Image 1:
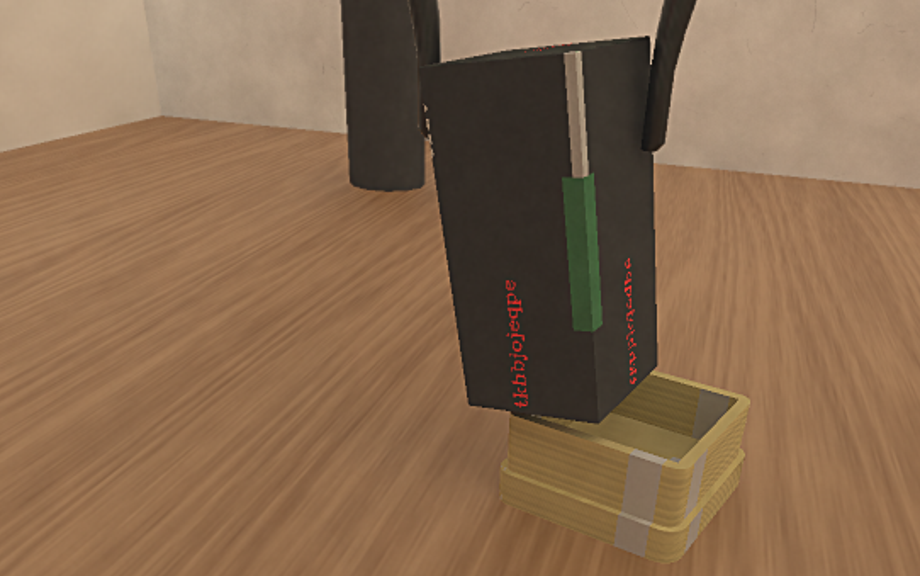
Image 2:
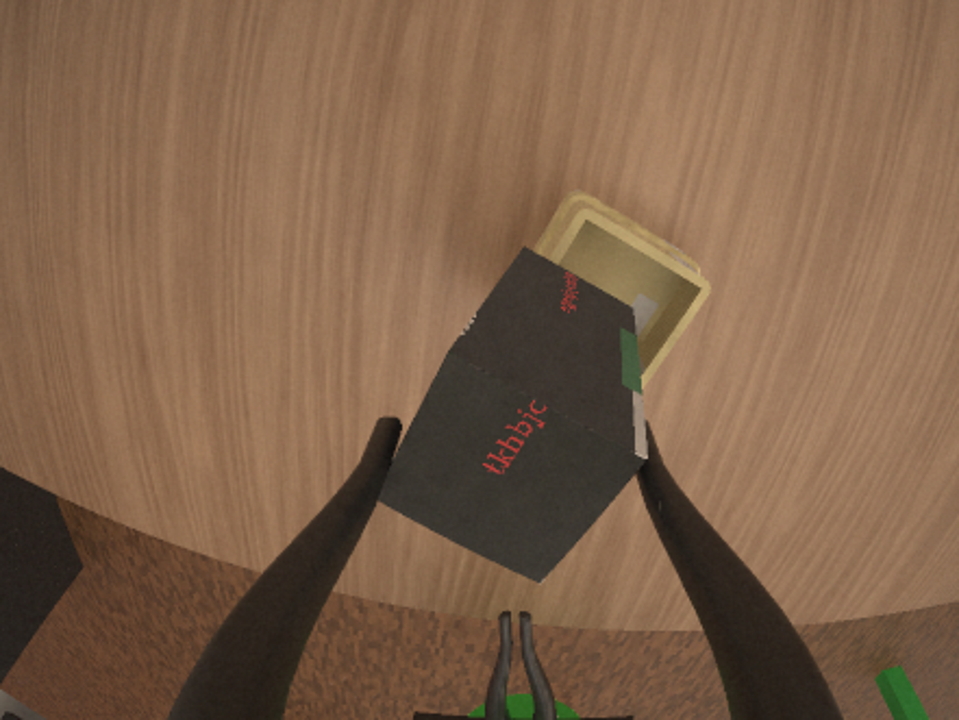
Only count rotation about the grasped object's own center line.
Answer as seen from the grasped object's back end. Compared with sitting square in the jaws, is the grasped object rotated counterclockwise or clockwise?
clockwise

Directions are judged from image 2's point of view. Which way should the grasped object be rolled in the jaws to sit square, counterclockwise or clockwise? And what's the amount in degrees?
counterclockwise, 28°
